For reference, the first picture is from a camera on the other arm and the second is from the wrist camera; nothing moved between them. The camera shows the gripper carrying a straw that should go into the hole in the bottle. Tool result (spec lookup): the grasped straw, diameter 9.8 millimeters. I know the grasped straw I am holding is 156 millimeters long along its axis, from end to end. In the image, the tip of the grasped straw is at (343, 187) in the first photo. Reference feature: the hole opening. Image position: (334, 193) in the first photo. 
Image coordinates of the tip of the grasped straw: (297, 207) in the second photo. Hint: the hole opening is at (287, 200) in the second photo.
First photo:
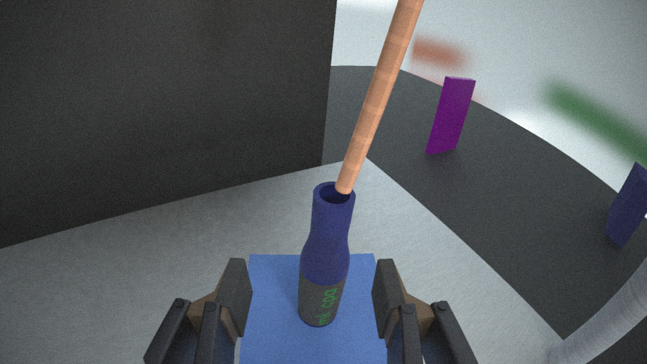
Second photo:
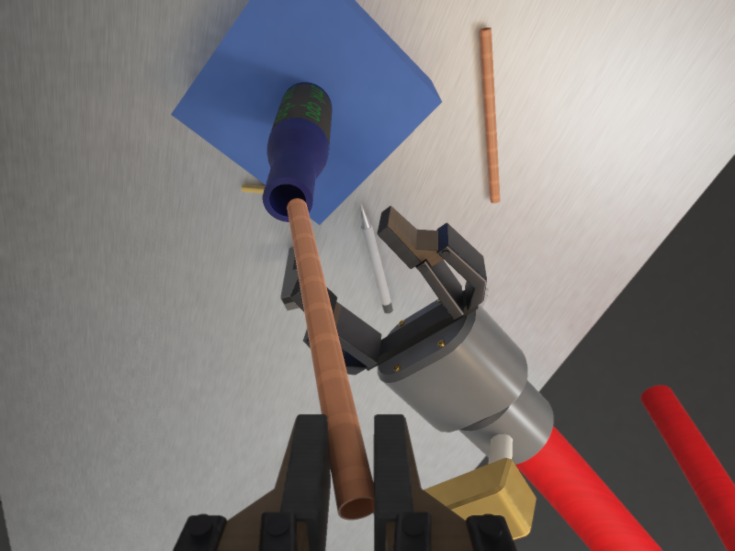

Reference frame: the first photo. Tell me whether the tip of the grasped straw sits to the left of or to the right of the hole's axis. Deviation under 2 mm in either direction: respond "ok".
right
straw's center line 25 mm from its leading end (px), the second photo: (302, 232)
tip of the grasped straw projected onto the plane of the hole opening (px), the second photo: (298, 200)
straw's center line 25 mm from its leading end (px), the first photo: (356, 152)

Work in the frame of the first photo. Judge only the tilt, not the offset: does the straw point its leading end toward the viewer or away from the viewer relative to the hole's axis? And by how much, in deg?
5 degrees away

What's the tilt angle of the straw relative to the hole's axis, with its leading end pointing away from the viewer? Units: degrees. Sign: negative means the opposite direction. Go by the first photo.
+5
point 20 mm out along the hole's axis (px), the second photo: (283, 220)
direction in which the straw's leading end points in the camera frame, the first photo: [-0.22, 0.72, 0.65]
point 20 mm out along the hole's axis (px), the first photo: (338, 165)

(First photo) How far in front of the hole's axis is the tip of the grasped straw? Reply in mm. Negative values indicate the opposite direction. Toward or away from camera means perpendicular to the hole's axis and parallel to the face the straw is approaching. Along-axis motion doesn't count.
+3.0
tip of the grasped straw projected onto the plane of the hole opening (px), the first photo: (341, 198)

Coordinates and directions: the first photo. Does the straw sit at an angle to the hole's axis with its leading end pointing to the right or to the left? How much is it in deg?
9 degrees left
